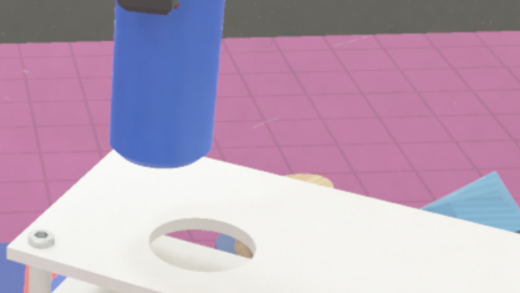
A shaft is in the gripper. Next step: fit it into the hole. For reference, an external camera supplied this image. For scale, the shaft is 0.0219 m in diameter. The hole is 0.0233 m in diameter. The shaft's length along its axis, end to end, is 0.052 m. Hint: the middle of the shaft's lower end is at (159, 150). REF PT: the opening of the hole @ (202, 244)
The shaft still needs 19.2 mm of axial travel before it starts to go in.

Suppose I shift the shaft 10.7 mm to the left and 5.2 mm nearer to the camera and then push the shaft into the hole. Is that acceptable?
No. That move goes the wrong way. Shift the shaft 10.7 mm to the right and 5.2 mm nearer to the camera. Then slide it straight in.
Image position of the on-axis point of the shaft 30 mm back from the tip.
(168, 17)
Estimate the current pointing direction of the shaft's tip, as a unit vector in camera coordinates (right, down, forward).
[0.01, 0.87, 0.49]
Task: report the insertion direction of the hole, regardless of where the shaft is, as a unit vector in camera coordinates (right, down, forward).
[0.01, 0.86, 0.52]
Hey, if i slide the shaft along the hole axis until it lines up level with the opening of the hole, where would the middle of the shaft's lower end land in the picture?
(154, 228)
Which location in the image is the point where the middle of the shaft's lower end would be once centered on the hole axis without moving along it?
(209, 165)
